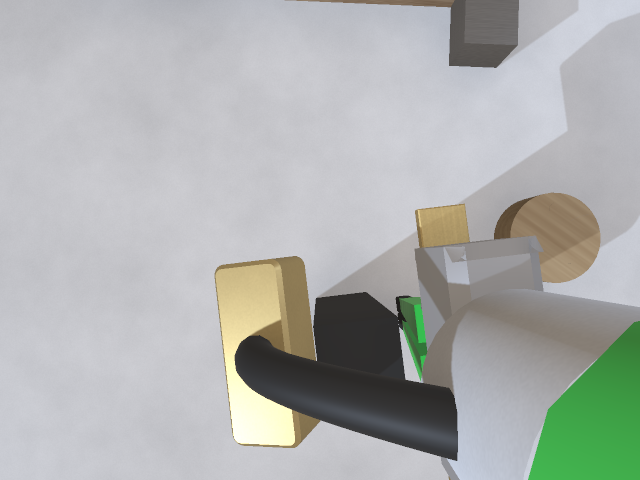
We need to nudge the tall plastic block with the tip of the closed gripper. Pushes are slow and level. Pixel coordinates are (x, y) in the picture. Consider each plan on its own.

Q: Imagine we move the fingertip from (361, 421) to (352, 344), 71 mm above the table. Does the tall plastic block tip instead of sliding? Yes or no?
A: Yes

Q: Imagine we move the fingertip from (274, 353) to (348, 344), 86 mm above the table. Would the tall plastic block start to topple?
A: Yes.
